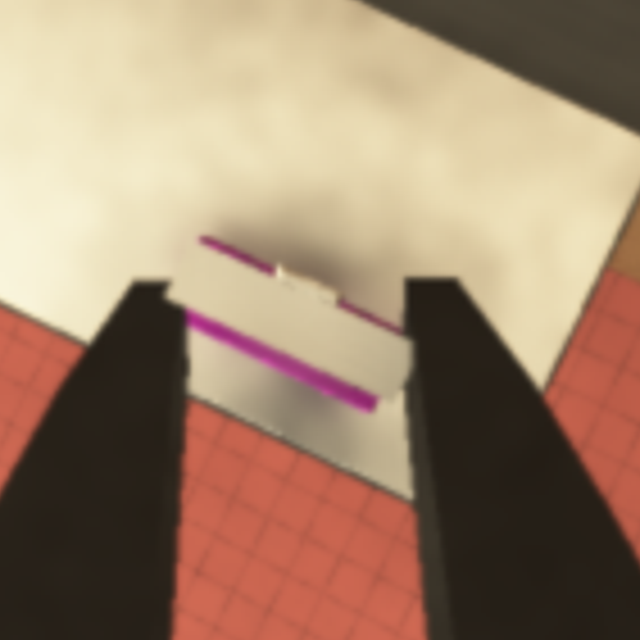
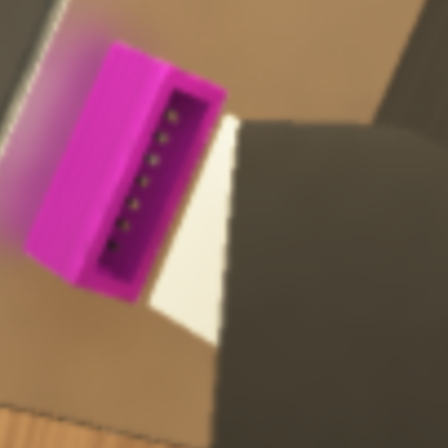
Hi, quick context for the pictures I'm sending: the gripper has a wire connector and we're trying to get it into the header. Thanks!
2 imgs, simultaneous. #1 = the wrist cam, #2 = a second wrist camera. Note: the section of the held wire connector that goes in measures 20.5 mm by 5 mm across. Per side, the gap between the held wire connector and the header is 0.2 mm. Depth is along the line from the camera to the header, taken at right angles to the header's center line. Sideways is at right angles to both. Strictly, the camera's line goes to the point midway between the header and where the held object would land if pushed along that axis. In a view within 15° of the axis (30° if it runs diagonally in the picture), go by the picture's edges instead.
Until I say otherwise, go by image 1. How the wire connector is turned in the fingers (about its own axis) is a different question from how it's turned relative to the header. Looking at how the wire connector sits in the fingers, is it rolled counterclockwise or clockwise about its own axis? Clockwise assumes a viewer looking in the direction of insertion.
clockwise

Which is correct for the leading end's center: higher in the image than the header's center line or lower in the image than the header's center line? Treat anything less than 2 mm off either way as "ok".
ok

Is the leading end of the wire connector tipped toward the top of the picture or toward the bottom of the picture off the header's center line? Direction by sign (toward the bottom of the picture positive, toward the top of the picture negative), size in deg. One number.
1

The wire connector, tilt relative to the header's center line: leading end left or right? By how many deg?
0 degrees
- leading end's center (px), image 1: (294, 314)
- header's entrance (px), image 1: (286, 325)
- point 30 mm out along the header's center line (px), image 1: (284, 346)
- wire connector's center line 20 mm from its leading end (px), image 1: (293, 320)
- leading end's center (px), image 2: (203, 214)
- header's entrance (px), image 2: (152, 187)
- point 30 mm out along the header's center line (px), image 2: (334, 287)
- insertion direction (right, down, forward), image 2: [-0.57, -0.28, 0.77]
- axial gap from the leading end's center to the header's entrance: 7 mm
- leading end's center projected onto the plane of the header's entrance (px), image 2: (164, 193)
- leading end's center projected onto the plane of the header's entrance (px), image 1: (294, 310)
